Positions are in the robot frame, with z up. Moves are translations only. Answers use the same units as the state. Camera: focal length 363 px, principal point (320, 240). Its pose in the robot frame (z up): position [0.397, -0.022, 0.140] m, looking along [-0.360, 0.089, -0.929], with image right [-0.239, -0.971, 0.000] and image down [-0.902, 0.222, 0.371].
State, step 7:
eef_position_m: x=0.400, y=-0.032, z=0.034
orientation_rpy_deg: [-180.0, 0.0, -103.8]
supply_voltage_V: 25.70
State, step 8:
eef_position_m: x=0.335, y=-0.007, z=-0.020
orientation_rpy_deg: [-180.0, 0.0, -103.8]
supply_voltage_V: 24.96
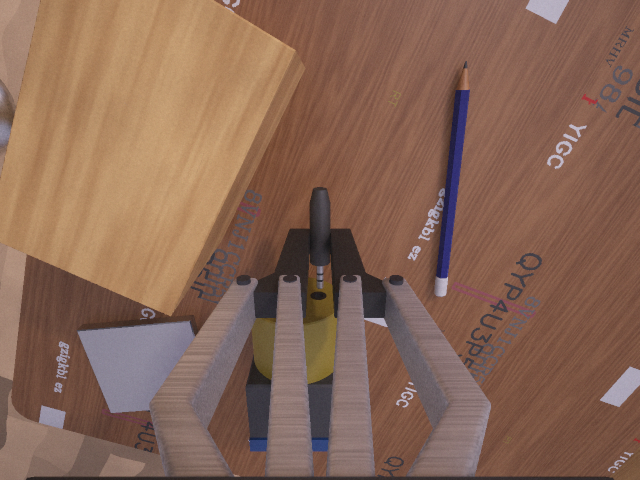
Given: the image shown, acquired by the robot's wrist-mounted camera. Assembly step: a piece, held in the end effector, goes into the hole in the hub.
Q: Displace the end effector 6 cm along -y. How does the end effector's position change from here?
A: x=0.000, y=-0.060, z=0.000

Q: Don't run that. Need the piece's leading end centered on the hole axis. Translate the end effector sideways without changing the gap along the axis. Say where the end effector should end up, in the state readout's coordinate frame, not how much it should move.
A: x=0.335, y=-0.006, z=-0.020

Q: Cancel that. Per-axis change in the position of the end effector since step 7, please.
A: x=-0.065, y=0.025, z=-0.054
